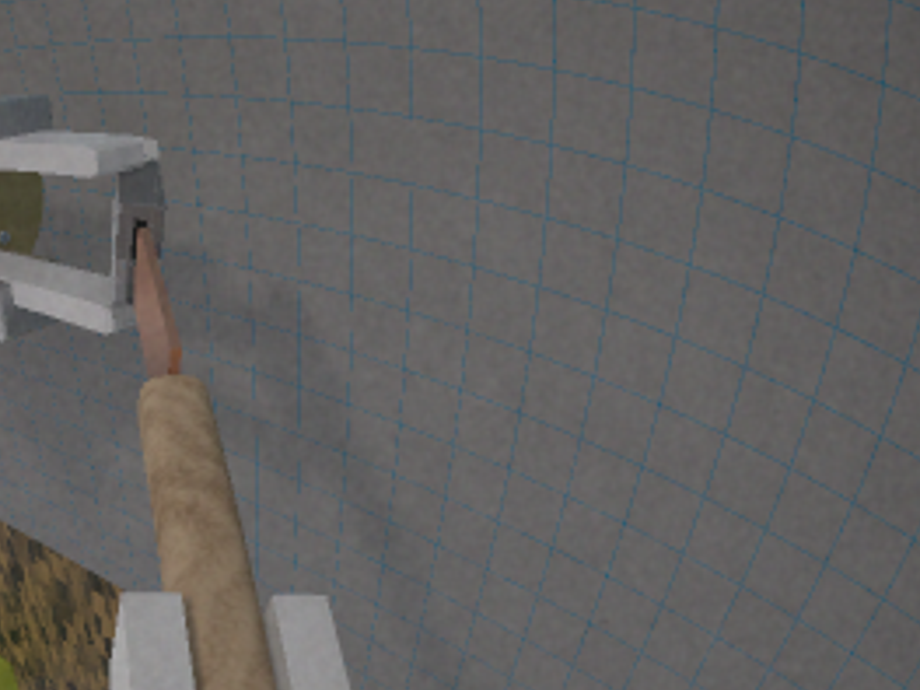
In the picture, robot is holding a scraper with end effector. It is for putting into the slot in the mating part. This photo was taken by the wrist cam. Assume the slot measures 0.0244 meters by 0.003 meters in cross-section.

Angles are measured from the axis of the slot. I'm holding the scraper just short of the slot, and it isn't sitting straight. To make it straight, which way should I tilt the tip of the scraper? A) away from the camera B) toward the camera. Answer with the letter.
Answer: A

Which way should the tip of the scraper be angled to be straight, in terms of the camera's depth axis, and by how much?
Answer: Away from the camera, 3°

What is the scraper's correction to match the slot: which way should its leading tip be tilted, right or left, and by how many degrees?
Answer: Right, 5 degrees

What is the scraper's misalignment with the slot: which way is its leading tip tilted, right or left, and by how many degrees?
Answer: Left, 5 degrees

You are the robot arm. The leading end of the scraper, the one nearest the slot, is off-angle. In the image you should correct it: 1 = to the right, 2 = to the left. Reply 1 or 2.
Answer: 1

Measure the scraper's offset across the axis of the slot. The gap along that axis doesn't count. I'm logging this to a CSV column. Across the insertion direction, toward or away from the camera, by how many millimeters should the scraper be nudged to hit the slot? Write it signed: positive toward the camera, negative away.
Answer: -2.6
